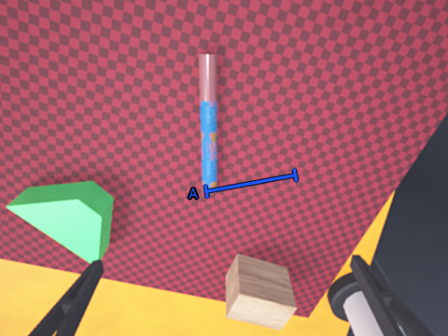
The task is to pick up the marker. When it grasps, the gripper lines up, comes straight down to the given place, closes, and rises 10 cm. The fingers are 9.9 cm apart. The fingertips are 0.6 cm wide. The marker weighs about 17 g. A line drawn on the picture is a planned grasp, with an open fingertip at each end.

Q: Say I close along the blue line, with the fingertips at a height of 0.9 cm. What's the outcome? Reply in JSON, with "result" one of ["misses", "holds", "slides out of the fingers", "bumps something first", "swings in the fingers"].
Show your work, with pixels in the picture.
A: Open fingertips: (206, 191) and (295, 175)
Way in: a finger hits the marker at (205, 193).
Answer: {"result": "bumps something first"}
